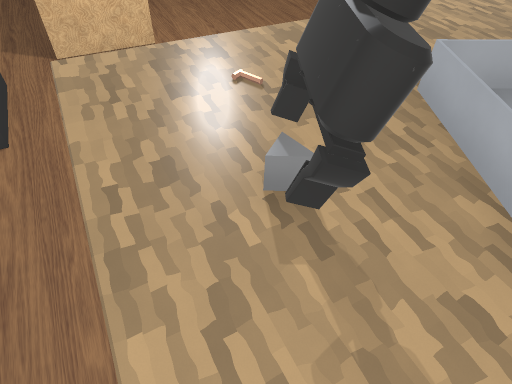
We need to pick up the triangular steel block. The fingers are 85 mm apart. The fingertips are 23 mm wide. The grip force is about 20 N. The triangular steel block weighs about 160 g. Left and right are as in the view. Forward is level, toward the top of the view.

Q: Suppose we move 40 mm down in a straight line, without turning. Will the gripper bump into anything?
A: Yes
